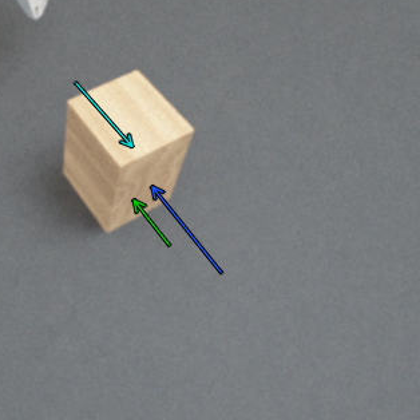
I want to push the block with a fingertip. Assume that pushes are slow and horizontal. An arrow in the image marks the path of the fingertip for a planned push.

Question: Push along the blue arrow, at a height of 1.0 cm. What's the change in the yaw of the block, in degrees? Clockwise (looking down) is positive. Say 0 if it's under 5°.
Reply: -26
